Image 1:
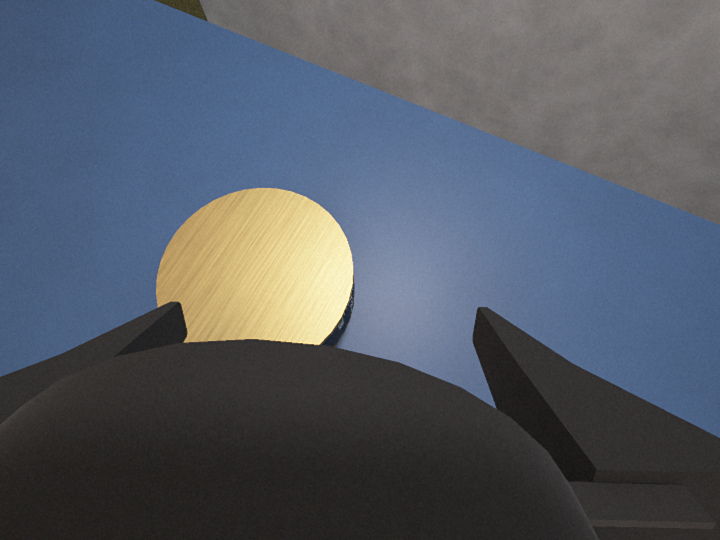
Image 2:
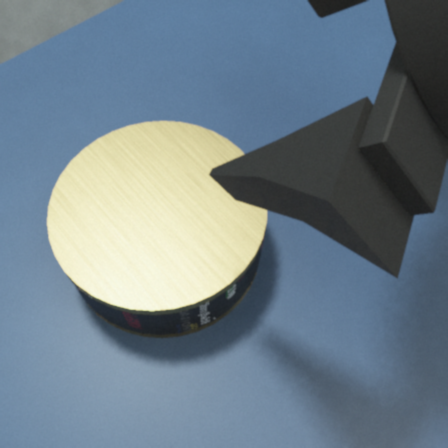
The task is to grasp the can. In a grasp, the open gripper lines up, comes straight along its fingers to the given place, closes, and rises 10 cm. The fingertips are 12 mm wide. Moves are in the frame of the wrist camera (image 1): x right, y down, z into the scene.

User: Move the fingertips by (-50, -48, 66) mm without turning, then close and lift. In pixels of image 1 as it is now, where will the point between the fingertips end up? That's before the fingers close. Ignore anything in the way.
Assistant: (236, 201)

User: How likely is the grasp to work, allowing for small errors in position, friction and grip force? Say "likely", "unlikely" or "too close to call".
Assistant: unlikely
